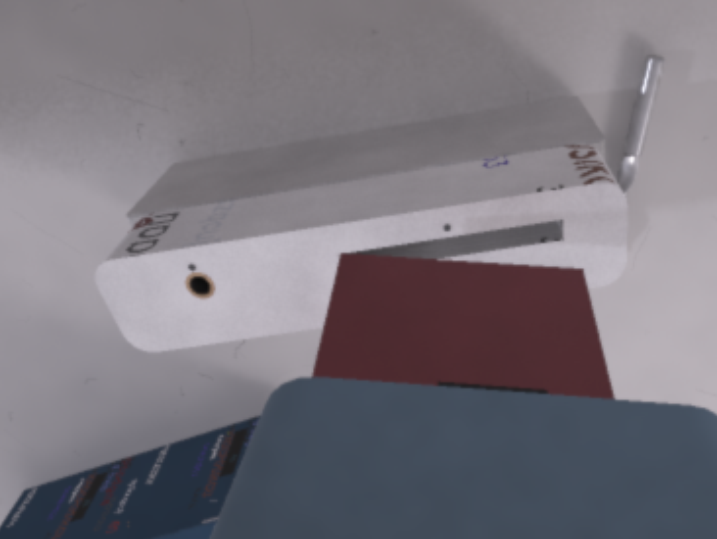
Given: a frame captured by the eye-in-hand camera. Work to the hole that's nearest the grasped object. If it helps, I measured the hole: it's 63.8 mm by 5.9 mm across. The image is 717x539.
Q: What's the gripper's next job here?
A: Swing the grasped object's tail end 5.5° to the near side, pivoting on its leading end. Turn it 12.4° counterclockwise, as seen from its tail end. Shift the grasped object 2.9 mm left. Then push it straight in.
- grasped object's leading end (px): [462, 269]
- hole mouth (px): [450, 247]
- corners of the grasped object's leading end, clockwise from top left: [340, 252], [583, 268], [578, 286], [341, 271]
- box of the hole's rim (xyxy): [337, 219, 563, 273]
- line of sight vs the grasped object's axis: 30.7°
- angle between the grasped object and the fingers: 5.5°
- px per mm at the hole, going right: 3.5
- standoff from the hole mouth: 15.8 mm
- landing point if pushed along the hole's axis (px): [460, 245]
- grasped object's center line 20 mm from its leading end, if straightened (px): [464, 306]
